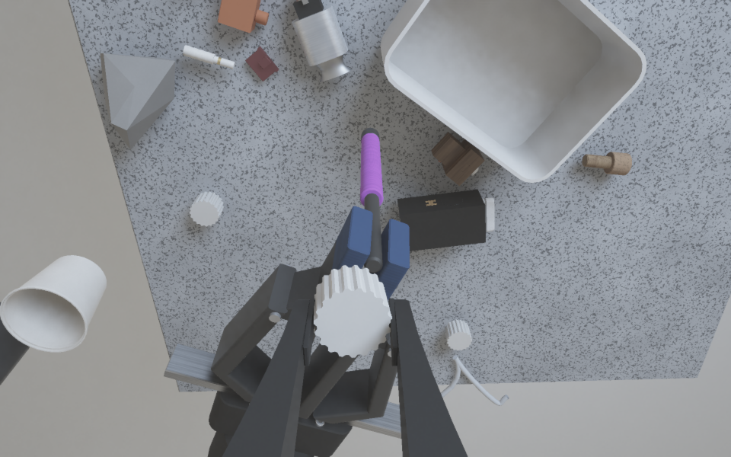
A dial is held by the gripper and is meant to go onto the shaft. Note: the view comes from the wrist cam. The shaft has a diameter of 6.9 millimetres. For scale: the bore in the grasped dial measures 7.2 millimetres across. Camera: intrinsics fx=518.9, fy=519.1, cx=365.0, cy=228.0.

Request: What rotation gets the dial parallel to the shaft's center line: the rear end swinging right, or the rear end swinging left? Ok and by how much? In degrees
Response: left, 5°

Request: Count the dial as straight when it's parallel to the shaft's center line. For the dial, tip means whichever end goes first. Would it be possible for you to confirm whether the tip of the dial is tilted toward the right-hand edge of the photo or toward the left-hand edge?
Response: It is tilted toward the left-hand edge.

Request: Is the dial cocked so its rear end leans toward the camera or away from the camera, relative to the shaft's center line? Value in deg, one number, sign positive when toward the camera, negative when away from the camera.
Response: 10

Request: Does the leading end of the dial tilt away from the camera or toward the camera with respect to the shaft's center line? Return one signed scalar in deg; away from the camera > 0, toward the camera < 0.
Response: 10
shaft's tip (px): (373, 266)
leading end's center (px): (350, 297)
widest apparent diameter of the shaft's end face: 14 px
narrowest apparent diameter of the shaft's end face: 12 px
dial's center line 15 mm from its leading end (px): (352, 319)
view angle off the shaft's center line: 33°
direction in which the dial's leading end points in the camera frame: [-0.08, -0.32, 0.94]
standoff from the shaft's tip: 18 mm
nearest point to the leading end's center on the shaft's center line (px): (374, 296)
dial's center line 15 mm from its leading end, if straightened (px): (348, 327)
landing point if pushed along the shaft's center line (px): (351, 267)
